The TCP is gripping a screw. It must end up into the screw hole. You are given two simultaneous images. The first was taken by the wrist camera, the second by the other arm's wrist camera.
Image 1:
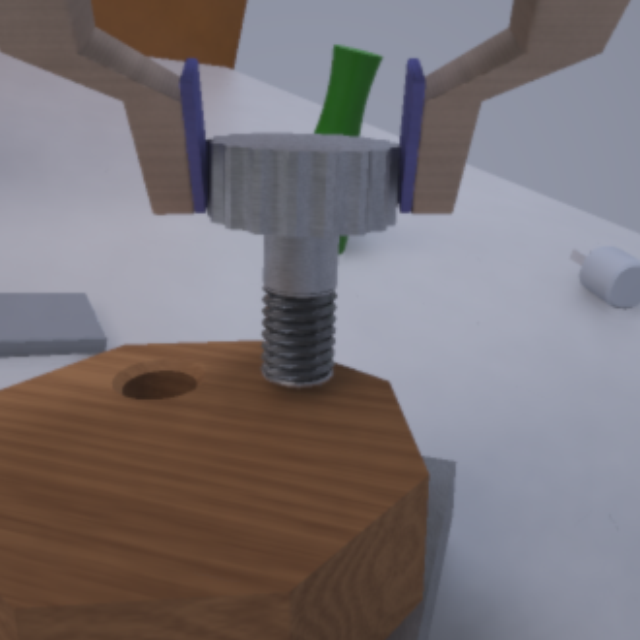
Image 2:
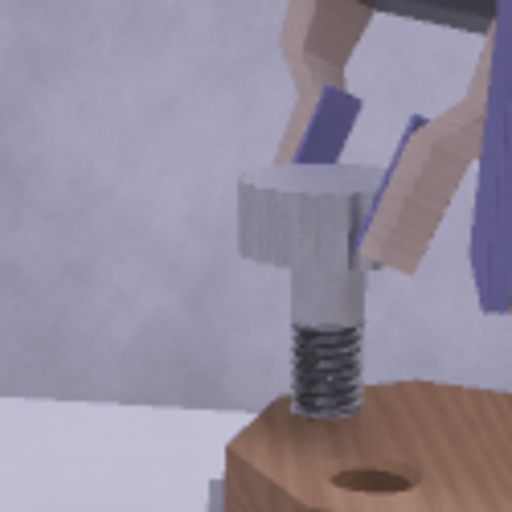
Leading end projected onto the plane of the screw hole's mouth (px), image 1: (297, 385)
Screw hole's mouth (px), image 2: (371, 474)

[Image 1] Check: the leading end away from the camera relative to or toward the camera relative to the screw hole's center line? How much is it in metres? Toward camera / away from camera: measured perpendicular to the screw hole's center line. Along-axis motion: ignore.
0.0076 m toward

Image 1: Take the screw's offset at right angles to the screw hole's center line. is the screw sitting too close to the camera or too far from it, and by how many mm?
too close to the camera, 7.6 mm
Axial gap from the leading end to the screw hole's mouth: 0.0029 m
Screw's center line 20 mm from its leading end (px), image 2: (327, 319)
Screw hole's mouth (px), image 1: (159, 378)
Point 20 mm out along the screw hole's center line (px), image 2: (377, 377)

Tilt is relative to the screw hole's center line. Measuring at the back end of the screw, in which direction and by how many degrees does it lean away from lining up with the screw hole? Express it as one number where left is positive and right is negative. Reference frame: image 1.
-1.9°

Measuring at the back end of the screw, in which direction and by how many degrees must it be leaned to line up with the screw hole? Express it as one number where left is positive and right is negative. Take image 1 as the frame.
+1.9°
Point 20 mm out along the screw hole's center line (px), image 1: (154, 293)
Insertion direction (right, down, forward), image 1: [0.00, 0.96, 0.27]
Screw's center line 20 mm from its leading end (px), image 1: (300, 285)
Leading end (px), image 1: (297, 373)
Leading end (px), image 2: (325, 410)
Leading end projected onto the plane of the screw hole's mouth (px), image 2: (325, 423)
